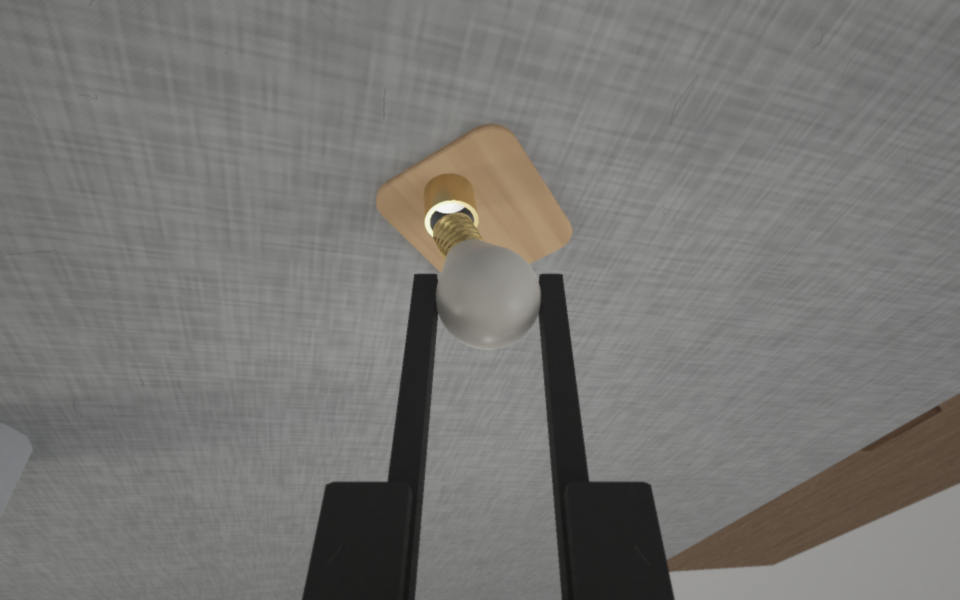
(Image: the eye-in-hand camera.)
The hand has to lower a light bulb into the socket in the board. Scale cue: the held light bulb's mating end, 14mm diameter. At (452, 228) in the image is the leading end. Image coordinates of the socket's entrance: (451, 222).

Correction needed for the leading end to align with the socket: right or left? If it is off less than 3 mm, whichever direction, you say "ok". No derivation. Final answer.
ok

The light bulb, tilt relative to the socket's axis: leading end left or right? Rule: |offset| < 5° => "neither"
Left

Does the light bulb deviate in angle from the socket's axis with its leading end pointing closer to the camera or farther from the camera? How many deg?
0.5° closer

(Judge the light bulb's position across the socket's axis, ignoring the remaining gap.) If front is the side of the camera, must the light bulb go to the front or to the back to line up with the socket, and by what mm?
To the back, 4 mm.
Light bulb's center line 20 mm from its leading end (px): (474, 270)
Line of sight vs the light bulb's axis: 43.8°
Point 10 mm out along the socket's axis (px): (454, 242)
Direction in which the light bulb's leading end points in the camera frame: [-0.37, -0.70, 0.61]
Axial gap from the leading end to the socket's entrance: 8 mm
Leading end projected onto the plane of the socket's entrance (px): (450, 213)
